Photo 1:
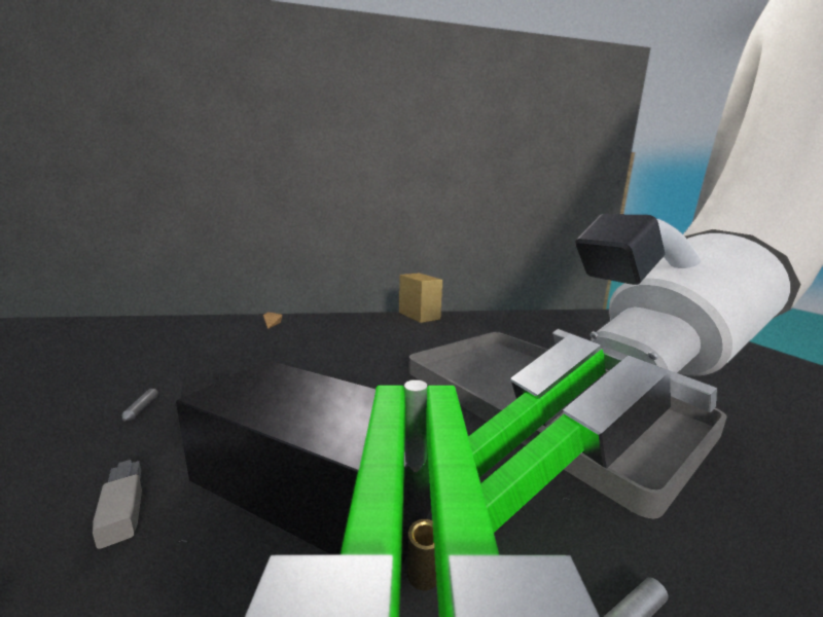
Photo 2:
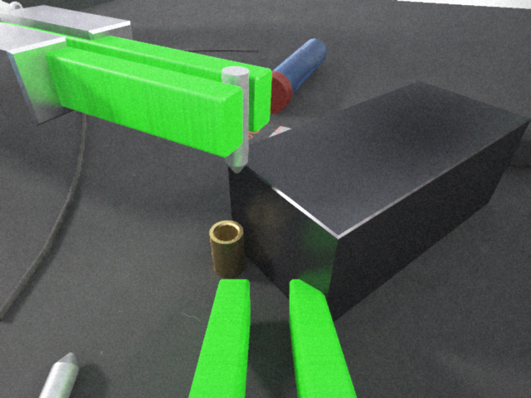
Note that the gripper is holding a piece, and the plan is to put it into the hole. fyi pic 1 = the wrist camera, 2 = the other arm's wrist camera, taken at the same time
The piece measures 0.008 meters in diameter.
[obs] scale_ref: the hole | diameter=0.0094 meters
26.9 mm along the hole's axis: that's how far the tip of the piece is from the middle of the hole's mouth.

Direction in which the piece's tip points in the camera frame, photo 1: [0.00, 0.97, 0.24]
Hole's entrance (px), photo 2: (226, 231)
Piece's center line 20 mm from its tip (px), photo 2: (236, 120)
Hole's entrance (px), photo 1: (425, 533)
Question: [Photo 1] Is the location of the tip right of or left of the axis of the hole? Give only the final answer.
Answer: Left
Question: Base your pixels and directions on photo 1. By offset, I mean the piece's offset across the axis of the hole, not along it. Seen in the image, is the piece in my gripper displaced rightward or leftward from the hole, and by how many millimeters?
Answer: Leftward, 5.0 mm
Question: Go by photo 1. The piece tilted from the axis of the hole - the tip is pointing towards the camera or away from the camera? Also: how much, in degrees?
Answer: 1° towards
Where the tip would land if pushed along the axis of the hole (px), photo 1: (413, 526)
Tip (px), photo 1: (415, 470)
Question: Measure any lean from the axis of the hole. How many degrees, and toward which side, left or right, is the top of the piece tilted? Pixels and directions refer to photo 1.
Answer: 2 degrees, left
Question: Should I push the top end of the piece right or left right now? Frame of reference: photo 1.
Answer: Right
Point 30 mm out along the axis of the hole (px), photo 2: (221, 168)
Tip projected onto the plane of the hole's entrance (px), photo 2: (239, 227)
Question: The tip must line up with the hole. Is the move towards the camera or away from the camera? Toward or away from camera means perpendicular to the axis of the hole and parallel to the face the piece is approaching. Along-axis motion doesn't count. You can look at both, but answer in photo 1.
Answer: Towards
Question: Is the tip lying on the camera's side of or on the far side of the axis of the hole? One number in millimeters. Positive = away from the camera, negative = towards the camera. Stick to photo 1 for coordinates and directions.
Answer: +3.0
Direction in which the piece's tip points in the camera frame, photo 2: [-0.04, 0.79, 0.61]
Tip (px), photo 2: (236, 171)
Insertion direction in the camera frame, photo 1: [-0.03, 0.96, 0.26]
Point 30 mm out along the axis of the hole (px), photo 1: (428, 470)
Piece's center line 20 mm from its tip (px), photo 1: (415, 424)
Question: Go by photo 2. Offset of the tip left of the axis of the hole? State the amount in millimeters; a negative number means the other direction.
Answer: -5.4
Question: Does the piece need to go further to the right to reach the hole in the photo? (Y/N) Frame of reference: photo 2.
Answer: N
